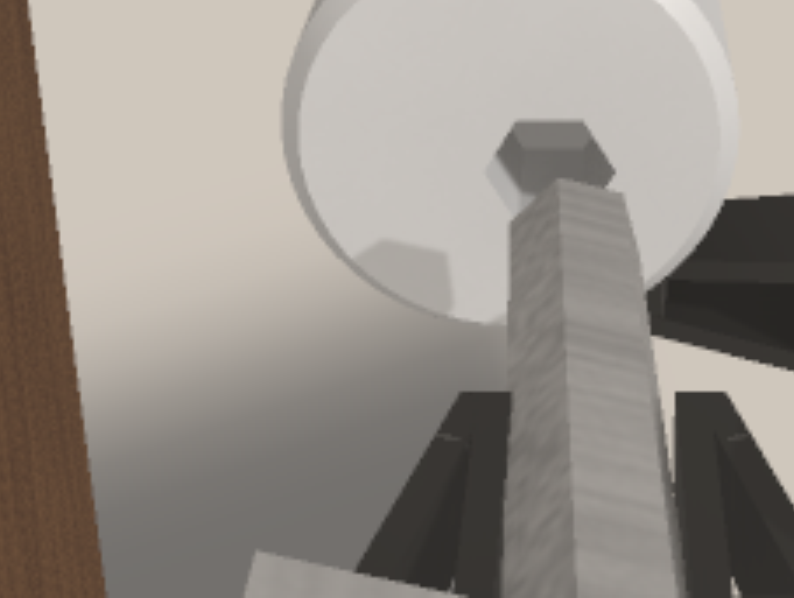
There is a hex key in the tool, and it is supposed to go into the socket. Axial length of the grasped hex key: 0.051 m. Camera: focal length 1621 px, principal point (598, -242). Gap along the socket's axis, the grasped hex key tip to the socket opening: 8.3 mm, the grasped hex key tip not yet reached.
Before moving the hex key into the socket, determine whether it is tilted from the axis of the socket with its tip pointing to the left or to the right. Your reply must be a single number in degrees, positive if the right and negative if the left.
-2
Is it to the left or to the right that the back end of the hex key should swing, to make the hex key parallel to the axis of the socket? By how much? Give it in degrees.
left, 2 degrees
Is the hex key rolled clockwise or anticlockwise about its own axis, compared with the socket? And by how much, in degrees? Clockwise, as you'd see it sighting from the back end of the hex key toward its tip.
clockwise, 16 degrees
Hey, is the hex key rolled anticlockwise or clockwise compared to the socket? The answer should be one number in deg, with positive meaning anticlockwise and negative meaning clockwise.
-16
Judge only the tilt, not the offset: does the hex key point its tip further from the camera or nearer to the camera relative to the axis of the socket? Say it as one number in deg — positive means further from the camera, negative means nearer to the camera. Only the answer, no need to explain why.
6
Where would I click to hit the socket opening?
(549, 172)
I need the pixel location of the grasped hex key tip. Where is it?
(574, 234)
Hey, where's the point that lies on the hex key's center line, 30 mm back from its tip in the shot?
(591, 506)
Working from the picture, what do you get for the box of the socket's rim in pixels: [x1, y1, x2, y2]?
[487, 120, 612, 223]
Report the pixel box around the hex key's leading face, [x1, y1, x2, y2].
[520, 184, 628, 284]
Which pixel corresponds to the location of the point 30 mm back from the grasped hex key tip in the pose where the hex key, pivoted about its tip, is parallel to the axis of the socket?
(568, 555)
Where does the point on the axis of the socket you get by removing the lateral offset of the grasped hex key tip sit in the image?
(546, 234)
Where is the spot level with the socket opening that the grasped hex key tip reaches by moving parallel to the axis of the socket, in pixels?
(575, 172)
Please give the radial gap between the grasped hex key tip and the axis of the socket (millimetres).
2 mm
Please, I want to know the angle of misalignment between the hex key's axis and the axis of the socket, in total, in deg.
6 degrees
